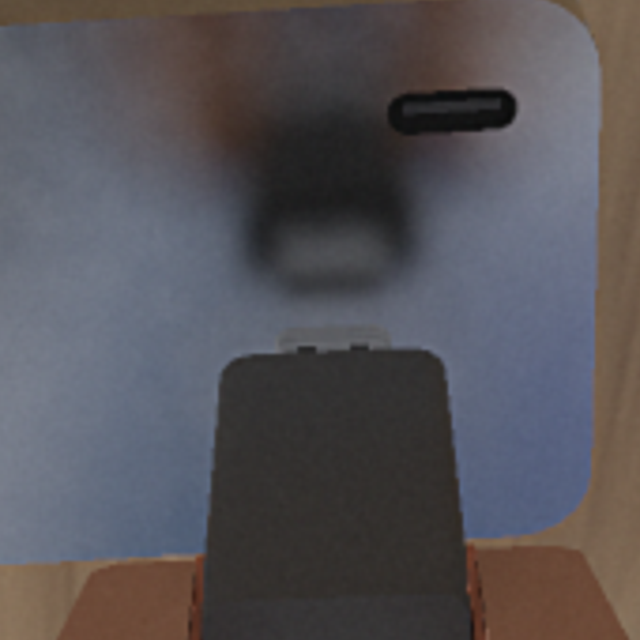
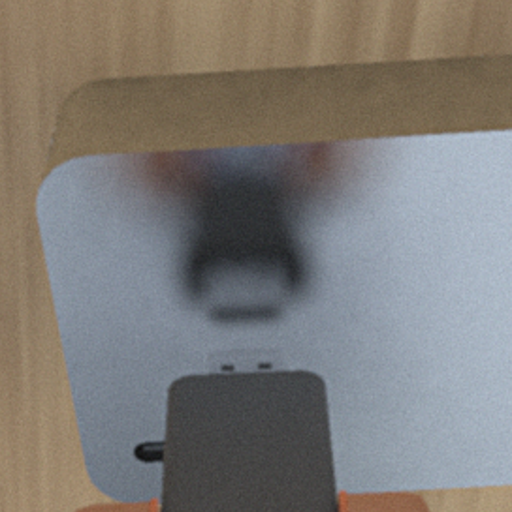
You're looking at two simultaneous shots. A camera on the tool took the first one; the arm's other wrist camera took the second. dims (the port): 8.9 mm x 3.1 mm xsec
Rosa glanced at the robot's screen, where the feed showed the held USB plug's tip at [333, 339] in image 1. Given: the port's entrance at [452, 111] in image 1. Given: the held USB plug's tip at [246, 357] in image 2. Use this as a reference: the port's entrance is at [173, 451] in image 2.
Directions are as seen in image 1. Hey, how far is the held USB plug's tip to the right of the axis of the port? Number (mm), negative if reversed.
-9

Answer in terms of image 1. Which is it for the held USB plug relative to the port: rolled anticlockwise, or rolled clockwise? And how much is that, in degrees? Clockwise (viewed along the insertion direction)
clockwise, 1.0 deg

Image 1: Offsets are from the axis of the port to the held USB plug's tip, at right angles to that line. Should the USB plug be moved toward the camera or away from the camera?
toward the camera
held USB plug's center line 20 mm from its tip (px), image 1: [335, 511]
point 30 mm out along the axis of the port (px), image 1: [489, 347]
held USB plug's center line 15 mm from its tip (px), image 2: [248, 454]
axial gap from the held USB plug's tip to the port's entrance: 4 mm
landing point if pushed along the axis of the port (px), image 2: [246, 335]
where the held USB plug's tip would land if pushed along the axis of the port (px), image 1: [332, 312]

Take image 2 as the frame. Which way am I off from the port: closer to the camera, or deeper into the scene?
Closer to the camera.

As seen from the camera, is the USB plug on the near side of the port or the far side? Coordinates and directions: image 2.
near

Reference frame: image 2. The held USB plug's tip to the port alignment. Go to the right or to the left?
left

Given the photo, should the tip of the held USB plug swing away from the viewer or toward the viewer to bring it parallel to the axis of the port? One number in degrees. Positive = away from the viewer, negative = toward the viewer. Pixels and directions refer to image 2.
0.0

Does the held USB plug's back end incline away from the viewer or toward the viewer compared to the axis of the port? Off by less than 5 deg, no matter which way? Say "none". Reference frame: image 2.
none
